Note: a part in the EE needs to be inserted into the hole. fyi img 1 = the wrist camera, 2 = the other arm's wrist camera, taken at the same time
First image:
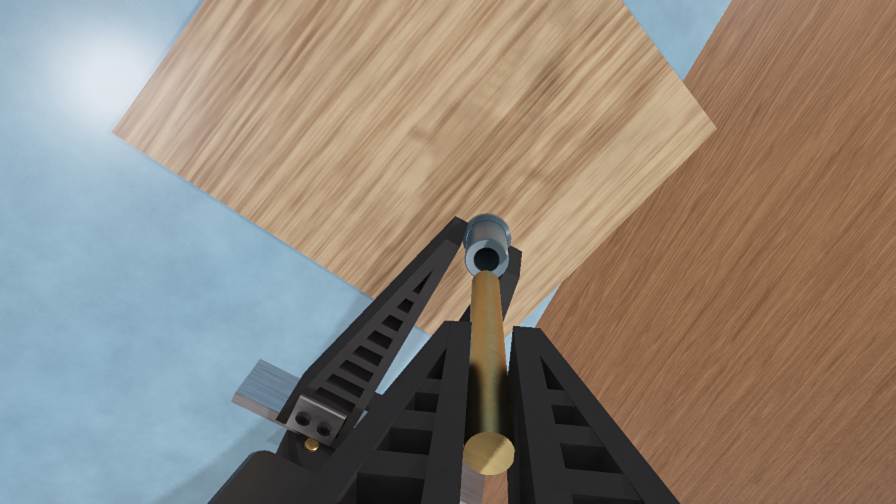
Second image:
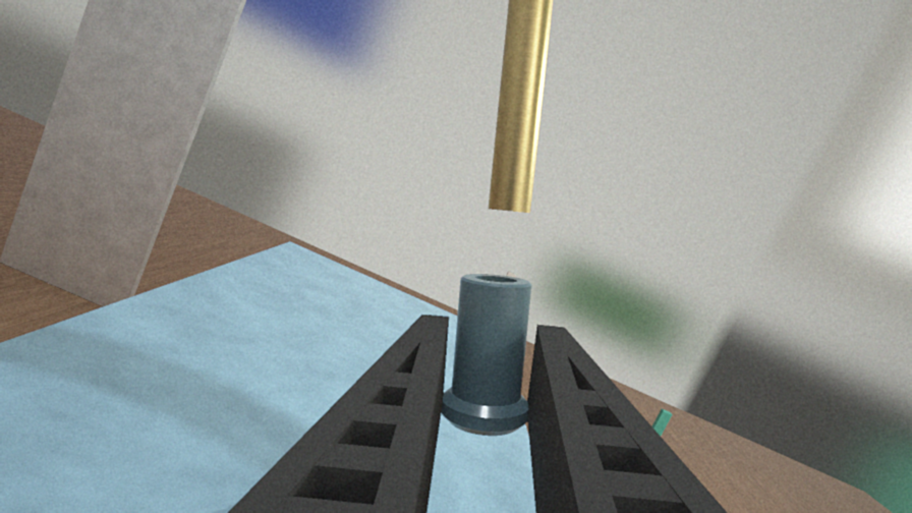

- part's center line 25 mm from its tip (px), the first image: x=486, y=327
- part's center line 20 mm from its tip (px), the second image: x=522, y=80

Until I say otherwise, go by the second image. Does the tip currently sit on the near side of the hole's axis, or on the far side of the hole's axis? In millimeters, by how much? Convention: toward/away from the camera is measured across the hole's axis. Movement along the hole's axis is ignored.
2 mm to the near side
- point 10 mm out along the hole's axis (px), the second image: x=501, y=217
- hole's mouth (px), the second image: x=496, y=278
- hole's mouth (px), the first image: x=486, y=259
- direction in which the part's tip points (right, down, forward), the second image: [-0.09, 0.99, 0.10]
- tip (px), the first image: x=485, y=283
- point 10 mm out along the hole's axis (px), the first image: x=486, y=272
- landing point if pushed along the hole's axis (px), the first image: x=485, y=268
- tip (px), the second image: x=509, y=211
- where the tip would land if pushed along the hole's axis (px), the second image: x=502, y=281
